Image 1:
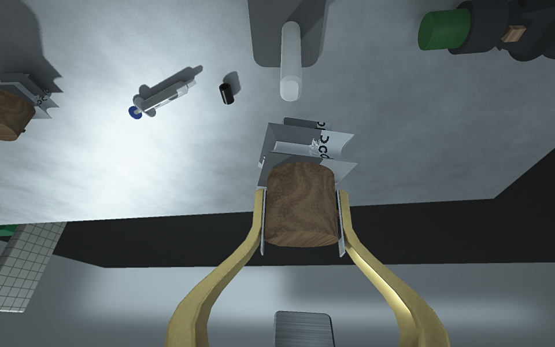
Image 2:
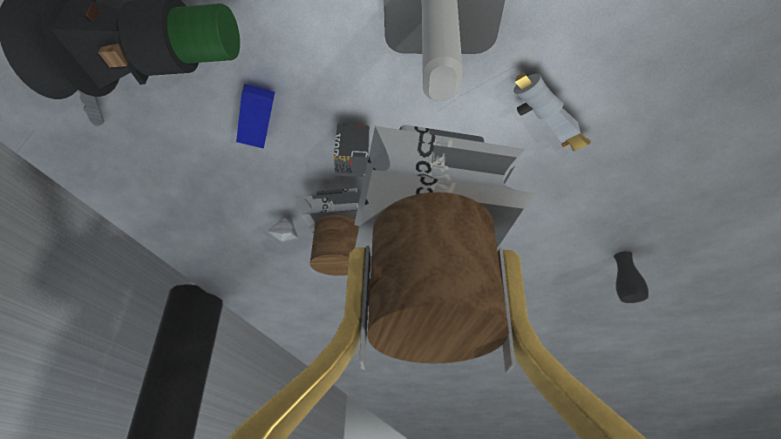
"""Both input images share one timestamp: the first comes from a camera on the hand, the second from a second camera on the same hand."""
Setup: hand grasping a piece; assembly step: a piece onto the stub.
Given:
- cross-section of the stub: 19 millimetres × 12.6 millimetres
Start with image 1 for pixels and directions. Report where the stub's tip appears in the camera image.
(290, 91)
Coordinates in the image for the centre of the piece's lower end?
(300, 137)
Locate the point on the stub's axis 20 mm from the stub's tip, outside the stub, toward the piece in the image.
(290, 116)
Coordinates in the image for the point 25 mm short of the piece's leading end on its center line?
(300, 182)
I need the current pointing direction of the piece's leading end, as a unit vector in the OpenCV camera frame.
[0.03, -0.90, 0.44]
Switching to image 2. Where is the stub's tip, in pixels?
(442, 84)
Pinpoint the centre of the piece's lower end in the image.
(429, 167)
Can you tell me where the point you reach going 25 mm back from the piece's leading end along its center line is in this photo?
(432, 238)
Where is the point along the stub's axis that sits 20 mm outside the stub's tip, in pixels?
(444, 130)
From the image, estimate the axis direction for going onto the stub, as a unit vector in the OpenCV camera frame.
[0.03, -0.85, 0.52]
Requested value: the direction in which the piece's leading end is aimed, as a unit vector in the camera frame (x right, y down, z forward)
[0.02, -0.80, 0.60]
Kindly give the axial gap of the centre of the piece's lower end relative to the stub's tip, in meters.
0.034
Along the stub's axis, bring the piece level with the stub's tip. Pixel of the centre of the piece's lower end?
(428, 84)
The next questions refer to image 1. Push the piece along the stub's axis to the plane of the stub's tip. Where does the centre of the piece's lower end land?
(299, 91)
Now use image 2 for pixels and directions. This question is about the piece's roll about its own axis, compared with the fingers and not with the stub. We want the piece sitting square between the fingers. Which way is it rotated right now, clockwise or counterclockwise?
Right now it's rotated clockwise, by 11°.
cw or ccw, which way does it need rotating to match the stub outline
ccw
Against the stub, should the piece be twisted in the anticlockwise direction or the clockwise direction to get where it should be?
anticlockwise
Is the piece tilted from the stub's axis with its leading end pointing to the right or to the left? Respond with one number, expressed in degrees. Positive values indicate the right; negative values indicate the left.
-1
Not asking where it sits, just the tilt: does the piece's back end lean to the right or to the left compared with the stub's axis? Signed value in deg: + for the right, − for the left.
1
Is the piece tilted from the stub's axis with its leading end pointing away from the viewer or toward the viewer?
away
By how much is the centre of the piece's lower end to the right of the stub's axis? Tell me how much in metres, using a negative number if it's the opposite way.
-0.005
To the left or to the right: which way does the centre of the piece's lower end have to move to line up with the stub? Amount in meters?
0.005 m right
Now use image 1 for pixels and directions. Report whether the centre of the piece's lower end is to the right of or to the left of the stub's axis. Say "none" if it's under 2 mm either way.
right
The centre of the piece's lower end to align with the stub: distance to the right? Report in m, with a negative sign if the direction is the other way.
-0.005
